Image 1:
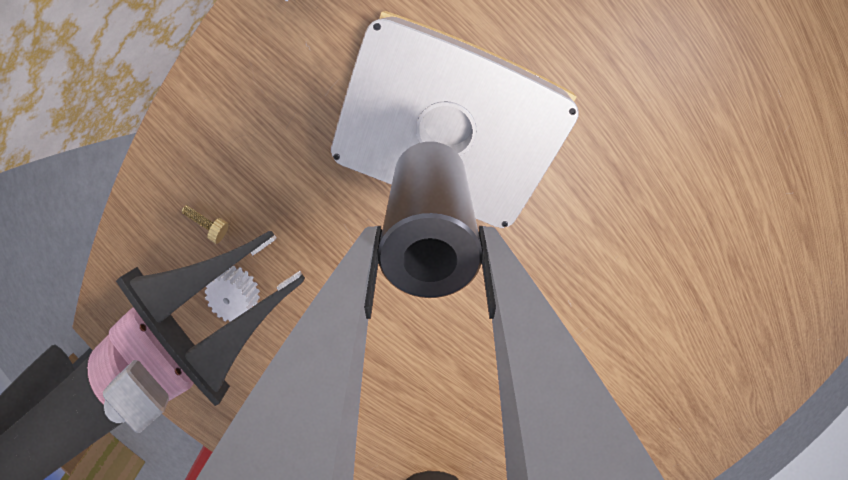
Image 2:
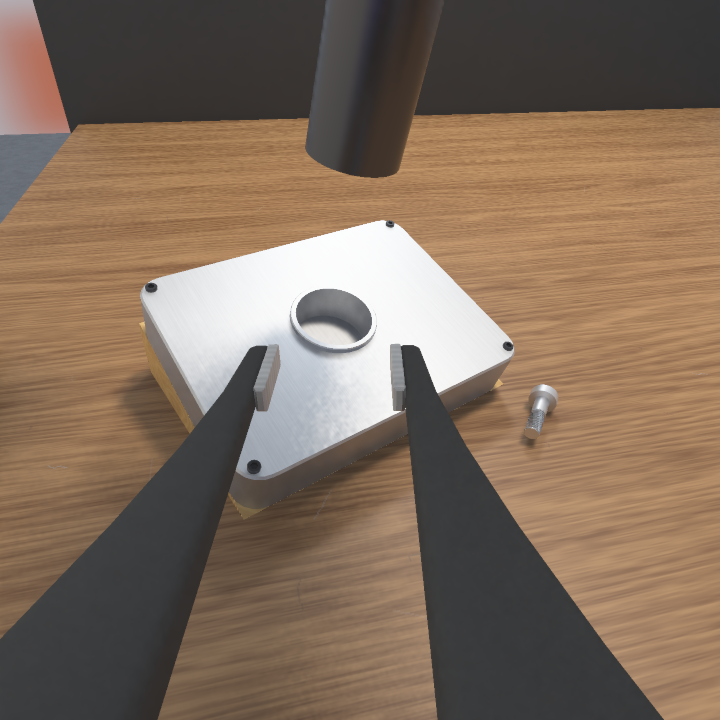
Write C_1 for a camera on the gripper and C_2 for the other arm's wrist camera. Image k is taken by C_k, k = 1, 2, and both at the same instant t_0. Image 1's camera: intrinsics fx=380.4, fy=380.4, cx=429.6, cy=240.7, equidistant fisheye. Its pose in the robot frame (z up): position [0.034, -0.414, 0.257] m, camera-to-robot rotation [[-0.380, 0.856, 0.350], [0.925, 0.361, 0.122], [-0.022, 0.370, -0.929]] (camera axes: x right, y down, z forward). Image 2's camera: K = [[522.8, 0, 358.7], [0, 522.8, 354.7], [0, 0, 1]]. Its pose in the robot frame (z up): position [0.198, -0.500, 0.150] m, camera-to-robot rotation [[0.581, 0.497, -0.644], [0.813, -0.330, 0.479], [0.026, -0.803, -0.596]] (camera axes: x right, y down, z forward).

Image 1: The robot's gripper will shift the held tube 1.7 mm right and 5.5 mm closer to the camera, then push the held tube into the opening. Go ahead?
Not yet. That move goes the wrong way. Swing the held tube's back end 6 degrees left and 6 degrees farther from the camera, pivoting on its tip. Move the held tube 1.7 mm right and 5.5 mm farther from the camera. Then slide it straight in.
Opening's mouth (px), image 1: x=445, y=131
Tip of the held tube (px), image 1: x=430, y=175
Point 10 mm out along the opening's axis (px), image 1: x=444, y=137
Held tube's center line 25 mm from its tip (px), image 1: x=430, y=203
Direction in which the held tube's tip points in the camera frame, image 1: [0.00, -0.55, 0.83]
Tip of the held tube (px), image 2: x=353, y=155
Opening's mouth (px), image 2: x=334, y=315
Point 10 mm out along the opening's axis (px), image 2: x=338, y=297
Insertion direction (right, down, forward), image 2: [-0.19, 0.63, 0.76]
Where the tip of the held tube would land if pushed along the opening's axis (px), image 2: x=322, y=308
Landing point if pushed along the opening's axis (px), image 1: x=445, y=121
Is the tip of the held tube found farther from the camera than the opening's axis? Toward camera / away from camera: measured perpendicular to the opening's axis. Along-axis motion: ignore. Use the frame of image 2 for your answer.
Yes
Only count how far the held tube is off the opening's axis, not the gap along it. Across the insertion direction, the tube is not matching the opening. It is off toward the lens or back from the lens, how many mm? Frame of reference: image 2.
Back from the lens, 2.4 mm.
